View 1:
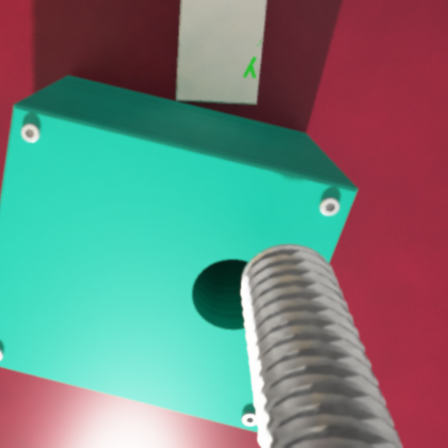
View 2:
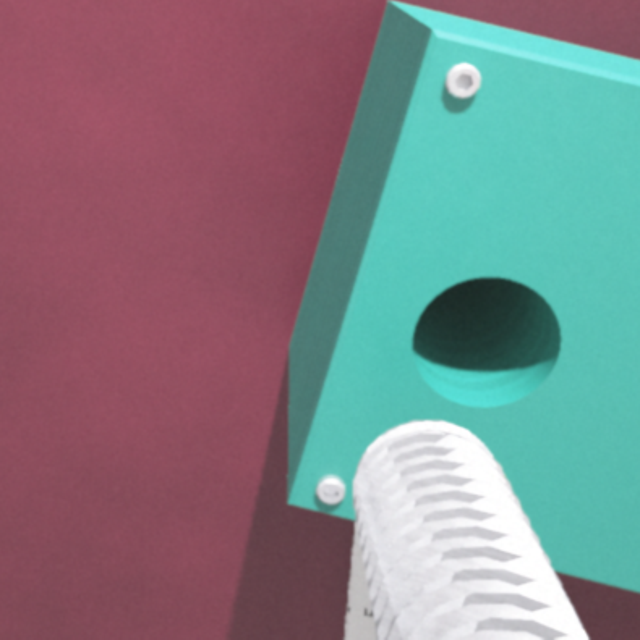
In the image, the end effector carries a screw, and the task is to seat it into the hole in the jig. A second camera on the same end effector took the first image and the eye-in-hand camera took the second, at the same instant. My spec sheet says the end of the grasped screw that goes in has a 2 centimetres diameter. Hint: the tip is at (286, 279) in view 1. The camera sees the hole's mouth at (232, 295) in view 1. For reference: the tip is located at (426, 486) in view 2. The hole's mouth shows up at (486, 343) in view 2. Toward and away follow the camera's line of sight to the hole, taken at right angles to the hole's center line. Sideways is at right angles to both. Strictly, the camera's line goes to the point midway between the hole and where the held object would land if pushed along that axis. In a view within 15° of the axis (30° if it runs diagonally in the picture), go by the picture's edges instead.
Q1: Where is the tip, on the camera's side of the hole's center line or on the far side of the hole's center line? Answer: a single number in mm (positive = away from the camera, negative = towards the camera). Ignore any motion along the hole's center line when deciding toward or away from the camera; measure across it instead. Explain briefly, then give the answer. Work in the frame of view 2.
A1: View 2: tip at (426, 486), hole at (486, 343)
View 1: tip at (286, 279), hole at (232, 295)
Let g be the gap along the axis, d the offset away from view 2's camera, and s the offset to the right in view 2
s ≈ -14.1 mm
In view 2 it looks 14.0 mm out along the axis: 0.52 g + 0.85 d + 0.09 s = 14.0
In view 1 it looks -2.2 mm out along the axis: 0.57 g - 0.81 d + 0.15 s = -2.2
Solving: g = 13.6 mm, d = 9.7 mm
So: 9.7

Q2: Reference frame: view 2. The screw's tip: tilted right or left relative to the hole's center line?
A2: Left

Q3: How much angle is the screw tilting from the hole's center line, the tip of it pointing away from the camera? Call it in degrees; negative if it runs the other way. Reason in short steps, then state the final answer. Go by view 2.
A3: If it were straight, the screw would be seen about 39° from end-on
It's seen about 33° from end-on
Its back end leans 39 - 33 = 6° towards the camera, so its tip points away from the camera
So: 6
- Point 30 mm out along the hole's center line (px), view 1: (246, 387)
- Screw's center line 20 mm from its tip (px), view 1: (305, 354)
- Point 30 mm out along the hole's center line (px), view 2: (552, 482)
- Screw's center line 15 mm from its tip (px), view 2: (451, 560)
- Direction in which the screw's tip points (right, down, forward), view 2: [0.06, -0.15, 0.99]
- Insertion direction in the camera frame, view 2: [0.08, -0.27, 0.96]
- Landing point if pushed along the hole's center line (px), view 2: (411, 424)
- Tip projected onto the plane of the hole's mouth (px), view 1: (275, 247)
